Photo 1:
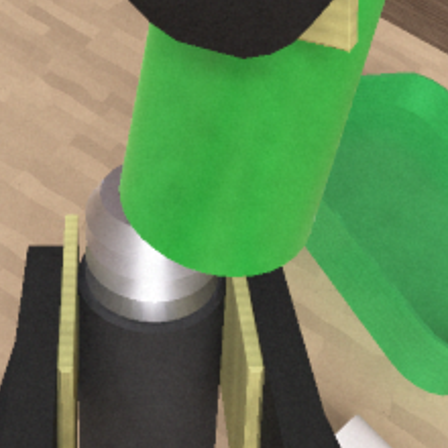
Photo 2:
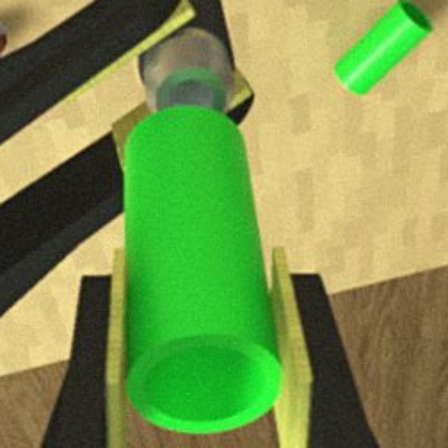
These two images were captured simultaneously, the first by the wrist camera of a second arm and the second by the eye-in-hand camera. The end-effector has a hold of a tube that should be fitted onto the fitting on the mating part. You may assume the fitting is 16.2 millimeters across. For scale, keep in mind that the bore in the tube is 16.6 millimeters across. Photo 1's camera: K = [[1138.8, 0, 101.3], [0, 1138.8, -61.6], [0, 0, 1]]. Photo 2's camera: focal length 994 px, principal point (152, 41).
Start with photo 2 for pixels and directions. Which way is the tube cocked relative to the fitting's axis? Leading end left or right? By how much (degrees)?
Right, 1°

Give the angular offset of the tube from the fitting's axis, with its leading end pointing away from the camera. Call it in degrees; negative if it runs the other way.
-9

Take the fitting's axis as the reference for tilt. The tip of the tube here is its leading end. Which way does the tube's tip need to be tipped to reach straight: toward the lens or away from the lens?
Away from the lens, by 9°.

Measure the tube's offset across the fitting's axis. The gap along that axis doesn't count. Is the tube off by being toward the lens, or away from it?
Away from the lens, 8.4 mm.

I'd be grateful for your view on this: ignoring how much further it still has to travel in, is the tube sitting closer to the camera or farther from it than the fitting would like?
farther

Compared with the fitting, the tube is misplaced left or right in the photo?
Left

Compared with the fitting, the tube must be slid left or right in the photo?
Right
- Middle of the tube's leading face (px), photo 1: (215, 201)
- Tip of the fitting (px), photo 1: (153, 192)
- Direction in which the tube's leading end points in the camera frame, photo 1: [-0.12, 0.83, 0.54]
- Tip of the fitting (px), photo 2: (191, 99)
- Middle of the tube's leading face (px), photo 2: (184, 152)
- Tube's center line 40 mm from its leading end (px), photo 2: (200, 337)
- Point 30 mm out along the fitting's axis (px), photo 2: (204, 199)
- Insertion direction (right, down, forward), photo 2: [-0.03, -0.44, 0.90]
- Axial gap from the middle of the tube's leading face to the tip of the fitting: 3.6 mm
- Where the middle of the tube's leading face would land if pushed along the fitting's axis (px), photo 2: (183, 141)
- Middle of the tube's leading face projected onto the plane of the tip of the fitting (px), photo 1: (213, 226)
